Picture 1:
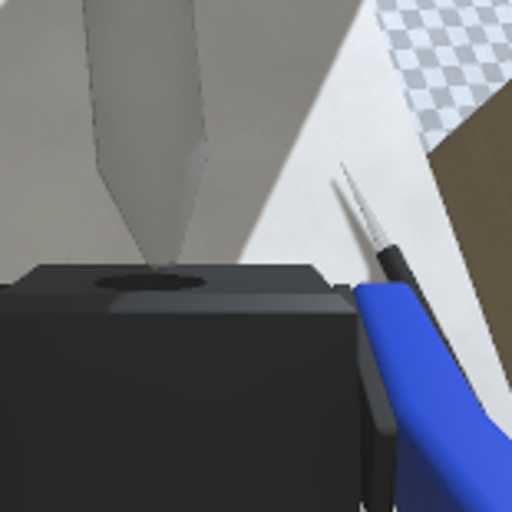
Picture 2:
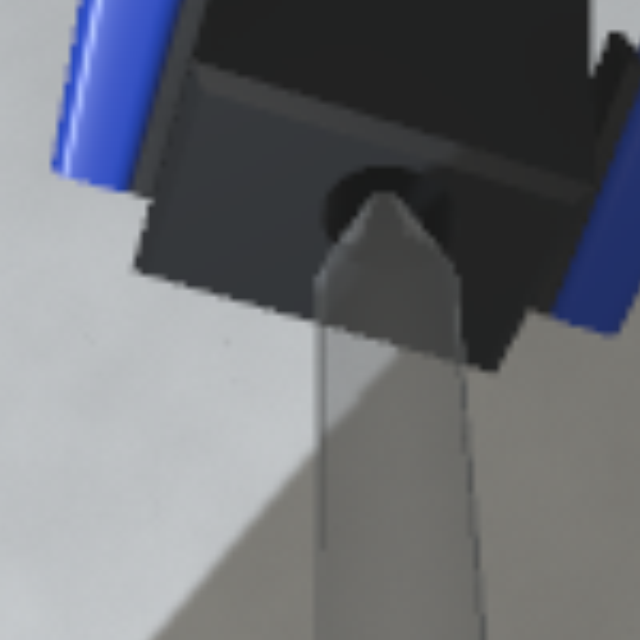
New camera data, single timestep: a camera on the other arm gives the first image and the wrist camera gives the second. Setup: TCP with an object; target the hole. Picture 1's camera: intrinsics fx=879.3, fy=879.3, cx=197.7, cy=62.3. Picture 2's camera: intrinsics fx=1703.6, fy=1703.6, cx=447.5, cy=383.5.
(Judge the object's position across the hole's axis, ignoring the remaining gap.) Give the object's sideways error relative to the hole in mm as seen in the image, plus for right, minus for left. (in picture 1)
+1.5 mm
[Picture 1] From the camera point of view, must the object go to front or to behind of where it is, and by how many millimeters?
To behind, 3.9 mm
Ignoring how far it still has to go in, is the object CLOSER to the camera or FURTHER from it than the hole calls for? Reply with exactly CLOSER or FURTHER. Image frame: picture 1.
CLOSER
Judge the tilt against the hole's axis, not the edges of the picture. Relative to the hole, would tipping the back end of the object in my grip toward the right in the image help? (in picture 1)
Yes
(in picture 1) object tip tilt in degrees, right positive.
5.6
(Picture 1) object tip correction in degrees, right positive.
-5.6
